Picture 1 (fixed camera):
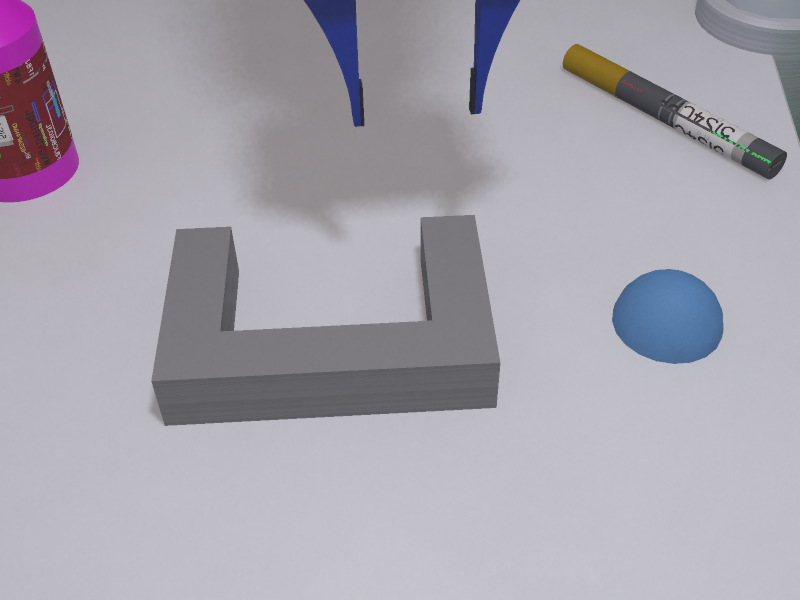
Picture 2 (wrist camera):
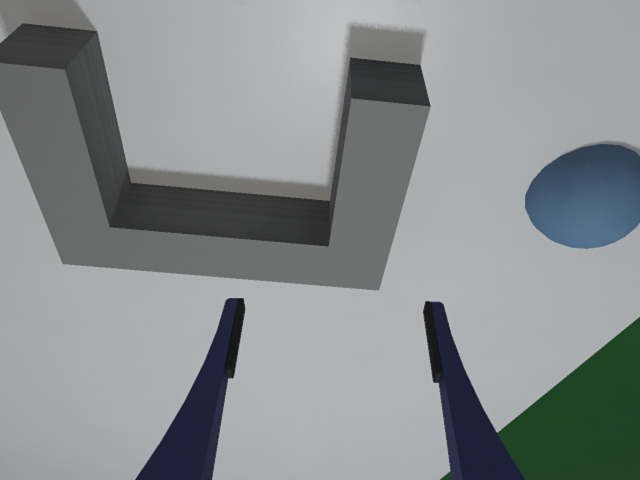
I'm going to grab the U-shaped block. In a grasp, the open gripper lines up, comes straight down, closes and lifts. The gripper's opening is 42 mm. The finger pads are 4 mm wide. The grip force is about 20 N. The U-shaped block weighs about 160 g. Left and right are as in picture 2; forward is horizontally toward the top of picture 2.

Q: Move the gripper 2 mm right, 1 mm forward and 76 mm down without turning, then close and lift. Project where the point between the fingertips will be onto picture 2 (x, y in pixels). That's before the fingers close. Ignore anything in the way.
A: (342, 125)

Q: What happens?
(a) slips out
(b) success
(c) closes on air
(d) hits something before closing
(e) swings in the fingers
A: d
